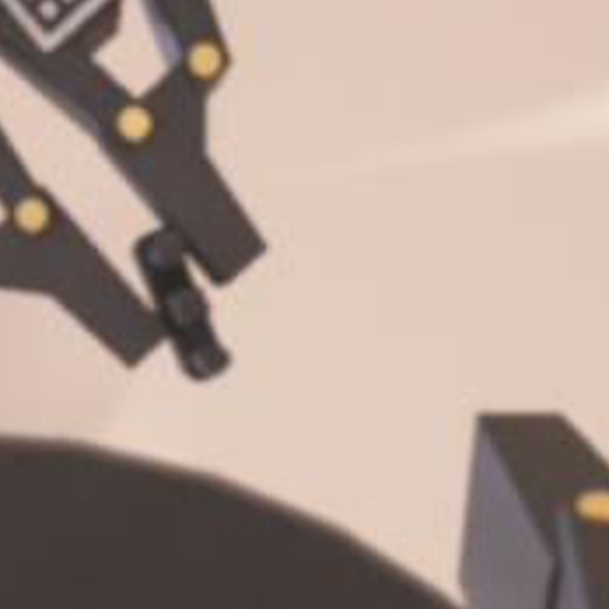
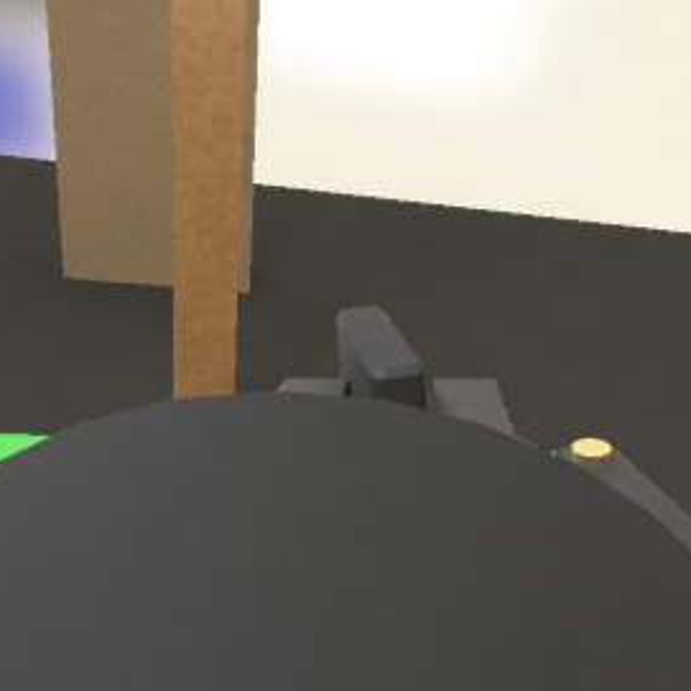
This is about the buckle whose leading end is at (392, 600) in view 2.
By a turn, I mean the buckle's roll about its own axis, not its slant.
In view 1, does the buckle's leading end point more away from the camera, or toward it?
toward
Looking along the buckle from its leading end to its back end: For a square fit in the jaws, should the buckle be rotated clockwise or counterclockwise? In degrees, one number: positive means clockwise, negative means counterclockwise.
-18
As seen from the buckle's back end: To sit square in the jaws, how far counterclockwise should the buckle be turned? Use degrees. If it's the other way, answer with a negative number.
-18
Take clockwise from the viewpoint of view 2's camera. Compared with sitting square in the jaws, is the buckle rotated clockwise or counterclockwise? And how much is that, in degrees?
18° counterclockwise
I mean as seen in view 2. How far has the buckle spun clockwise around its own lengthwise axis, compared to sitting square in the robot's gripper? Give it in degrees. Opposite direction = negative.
-18
